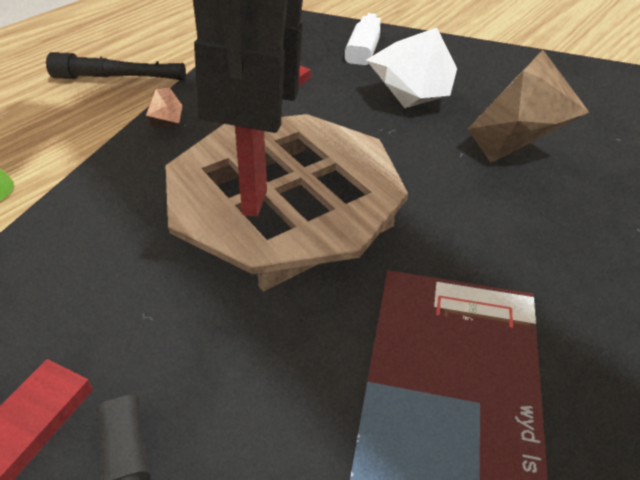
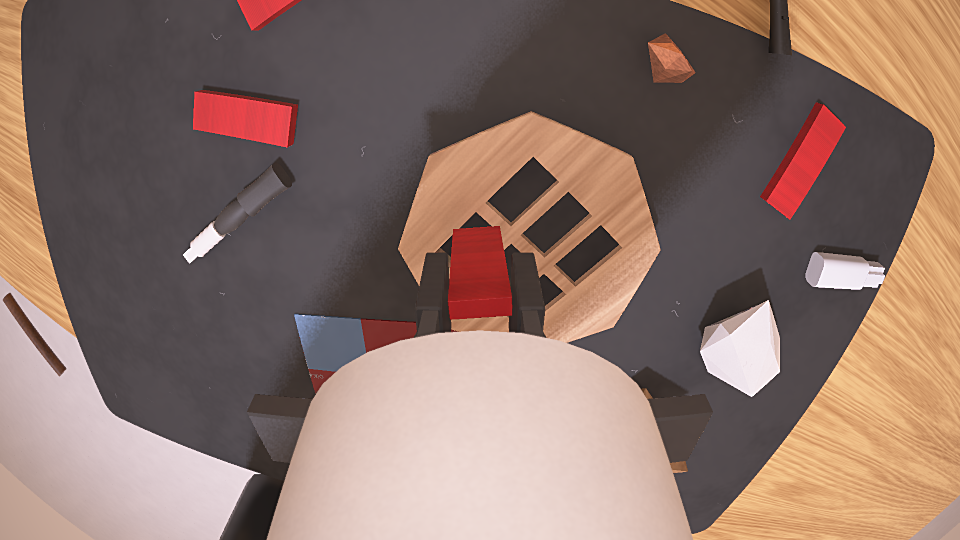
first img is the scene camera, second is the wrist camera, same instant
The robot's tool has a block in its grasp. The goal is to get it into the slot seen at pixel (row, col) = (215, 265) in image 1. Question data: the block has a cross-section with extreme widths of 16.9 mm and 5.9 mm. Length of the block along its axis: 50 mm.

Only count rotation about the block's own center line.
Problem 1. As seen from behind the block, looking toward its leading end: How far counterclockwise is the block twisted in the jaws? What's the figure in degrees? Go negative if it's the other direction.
4

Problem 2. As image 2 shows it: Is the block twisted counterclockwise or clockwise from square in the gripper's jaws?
counterclockwise

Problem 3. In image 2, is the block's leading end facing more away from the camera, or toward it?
away
